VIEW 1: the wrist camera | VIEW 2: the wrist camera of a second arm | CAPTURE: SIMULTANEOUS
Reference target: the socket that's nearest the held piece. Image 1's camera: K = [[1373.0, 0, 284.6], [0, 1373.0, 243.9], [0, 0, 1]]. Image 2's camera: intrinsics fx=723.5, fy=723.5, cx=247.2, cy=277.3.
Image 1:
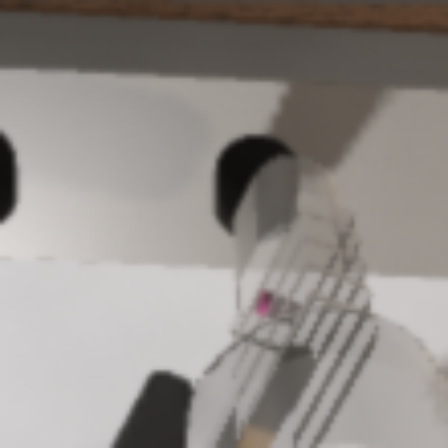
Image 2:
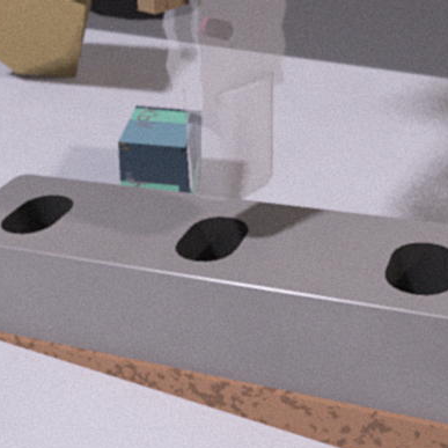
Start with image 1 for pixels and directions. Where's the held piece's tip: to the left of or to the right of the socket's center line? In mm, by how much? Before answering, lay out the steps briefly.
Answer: Tip at (284, 208), socket at (256, 189)
Gap along the axis ≈ 12.5 mm
Pushed straight in, it lands at (284, 174)
Its miss has a component of 28.0 px to the right
Scale that way ≈ 6.13 px/mm
Offset = 28.0 / 6.13 = 4.6 mm
Final answer: 4.6 mm right

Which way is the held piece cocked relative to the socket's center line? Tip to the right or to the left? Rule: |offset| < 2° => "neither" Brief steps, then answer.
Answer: Tip at (284, 208)
50 mm back along its center line: (303, 391)
If it were straight, that would be at (284, 390)
The difference has a component of 19.3 px to the right
At about 8.16 px/mm, that's 19.3 / 8.16 = 2.4 mm
Its back end leans asin(2.4 / 50) = 3° that way, so its tip points to the left
Final answer: Left

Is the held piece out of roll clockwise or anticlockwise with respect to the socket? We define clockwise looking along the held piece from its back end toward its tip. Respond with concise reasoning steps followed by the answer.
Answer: Across its tip, its midline runs from (246, 194) to (321, 223)
Matched to the socket, that would run from (243, 207) to (325, 210)
So it's rolled about 21° clockwise
Final answer: Clockwise

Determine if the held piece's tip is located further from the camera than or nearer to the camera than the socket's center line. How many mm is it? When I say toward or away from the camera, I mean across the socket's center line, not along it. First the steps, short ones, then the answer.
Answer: Image 1: tip at (284, 208), socket at (256, 189)
Image 2: tip at (232, 183), socket at (212, 238)
Let g be the gap along the axis, d the offset away from image 1's camera, and s the offset to the right in image 1
s ≈ 4.6 mm
In image 1 it looks 2.8 mm out along the axis: 0.43 g + 0.9 d - 0.02 s = 2.8
In image 2 it looks 11.2 mm out along the axis: 0.86 g - 0.46 d - 0.2 s = 11.2
Solving: g = 12.6 mm, d = -2.8 mm
Final answer: 2.8 mm nearer
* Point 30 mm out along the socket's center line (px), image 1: (252, 279)
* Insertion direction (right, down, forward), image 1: [0.00, -0.47, 0.88]
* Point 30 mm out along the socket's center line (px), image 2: (199, 107)
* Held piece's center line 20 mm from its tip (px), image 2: (229, 92)
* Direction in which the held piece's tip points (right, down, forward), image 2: [0.02, 0.82, 0.57]
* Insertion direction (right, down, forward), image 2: [0.06, 0.83, 0.55]
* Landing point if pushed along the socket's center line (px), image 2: (236, 234)
